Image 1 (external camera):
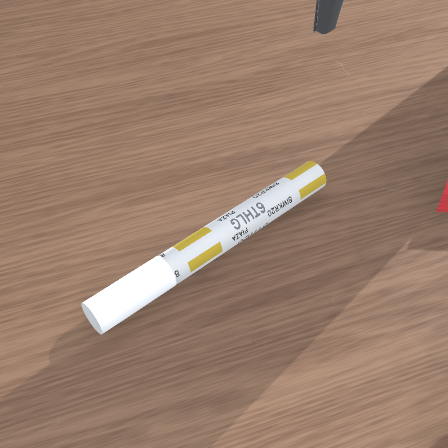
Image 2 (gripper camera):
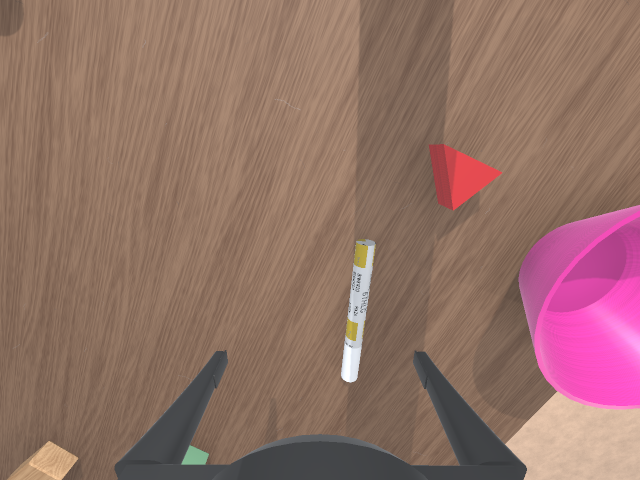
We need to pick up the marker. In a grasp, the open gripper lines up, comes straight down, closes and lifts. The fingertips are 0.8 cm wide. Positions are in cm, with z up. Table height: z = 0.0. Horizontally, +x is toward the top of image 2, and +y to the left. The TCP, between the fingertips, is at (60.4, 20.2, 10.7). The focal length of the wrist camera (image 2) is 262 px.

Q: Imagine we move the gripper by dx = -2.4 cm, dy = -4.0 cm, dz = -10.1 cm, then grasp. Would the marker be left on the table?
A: No.

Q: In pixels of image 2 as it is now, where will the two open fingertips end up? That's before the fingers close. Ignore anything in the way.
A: (314, 293) and (417, 293)

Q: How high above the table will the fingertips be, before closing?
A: 0.6 cm

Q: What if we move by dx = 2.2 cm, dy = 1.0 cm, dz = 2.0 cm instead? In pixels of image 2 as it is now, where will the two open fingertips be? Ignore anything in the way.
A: (178, 347) and (411, 348)

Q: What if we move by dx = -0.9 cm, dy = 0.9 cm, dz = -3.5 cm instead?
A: (233, 326) and (379, 326)

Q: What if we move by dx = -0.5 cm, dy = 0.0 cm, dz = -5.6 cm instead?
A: (255, 301) and (385, 302)

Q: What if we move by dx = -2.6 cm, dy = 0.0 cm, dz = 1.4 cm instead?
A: (223, 422) and (417, 423)
